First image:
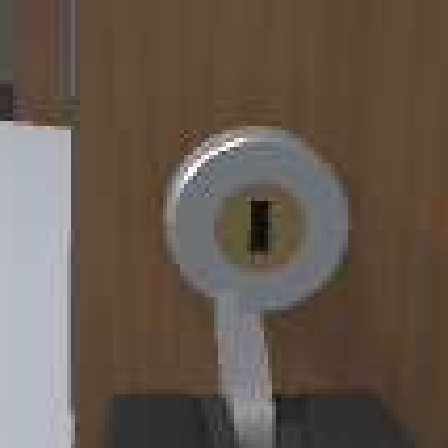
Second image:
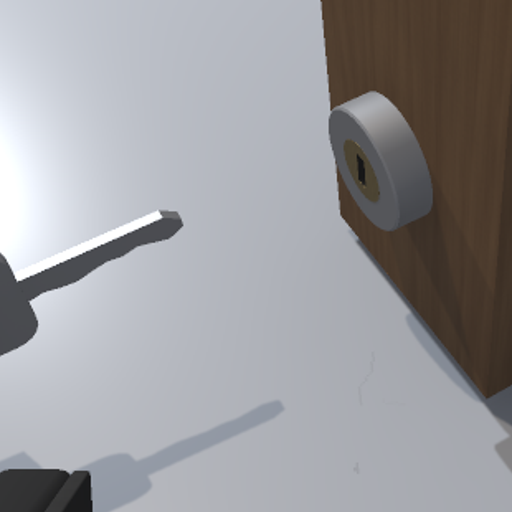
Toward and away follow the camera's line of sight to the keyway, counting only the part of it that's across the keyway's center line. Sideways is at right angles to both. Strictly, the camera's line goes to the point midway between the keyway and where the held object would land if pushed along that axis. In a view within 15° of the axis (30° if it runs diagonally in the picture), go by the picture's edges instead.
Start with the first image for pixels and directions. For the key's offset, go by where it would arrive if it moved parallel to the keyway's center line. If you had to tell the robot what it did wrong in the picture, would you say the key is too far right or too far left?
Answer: I'd say it's too far left.

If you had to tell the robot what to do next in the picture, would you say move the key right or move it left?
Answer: I'd say move it right.

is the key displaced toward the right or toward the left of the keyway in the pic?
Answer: toward the left

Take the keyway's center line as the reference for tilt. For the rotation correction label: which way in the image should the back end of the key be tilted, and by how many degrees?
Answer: Right, 4°

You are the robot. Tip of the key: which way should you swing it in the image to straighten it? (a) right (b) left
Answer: b

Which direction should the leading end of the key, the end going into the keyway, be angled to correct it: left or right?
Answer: left
